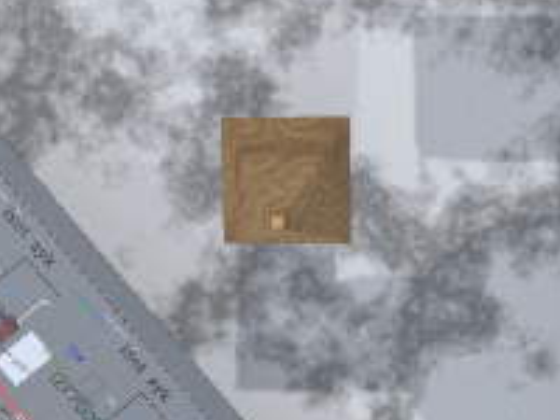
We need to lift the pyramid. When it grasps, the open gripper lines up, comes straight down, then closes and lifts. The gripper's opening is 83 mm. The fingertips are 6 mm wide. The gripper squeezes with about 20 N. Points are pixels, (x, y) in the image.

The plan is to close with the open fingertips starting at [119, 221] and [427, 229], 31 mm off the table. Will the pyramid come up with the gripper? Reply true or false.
true
